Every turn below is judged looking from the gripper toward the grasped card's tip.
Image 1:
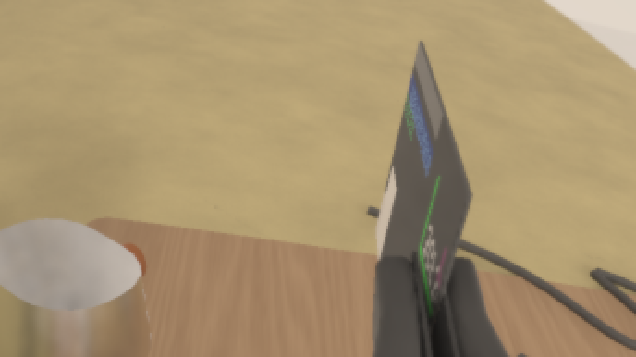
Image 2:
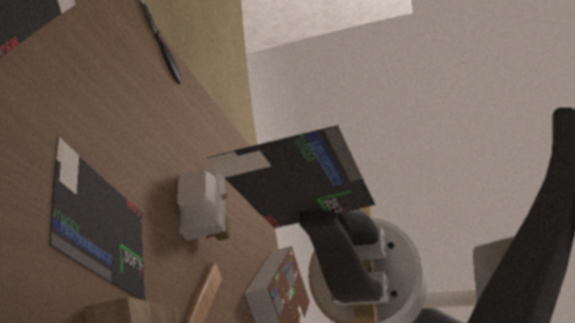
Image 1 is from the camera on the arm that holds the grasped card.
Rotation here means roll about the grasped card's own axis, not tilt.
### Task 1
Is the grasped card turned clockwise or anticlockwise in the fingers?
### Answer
clockwise
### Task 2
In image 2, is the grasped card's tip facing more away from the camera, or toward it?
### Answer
toward
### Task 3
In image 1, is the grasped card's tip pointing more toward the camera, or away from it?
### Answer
away
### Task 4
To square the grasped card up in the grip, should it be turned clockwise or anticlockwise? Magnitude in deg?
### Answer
9.1° anticlockwise
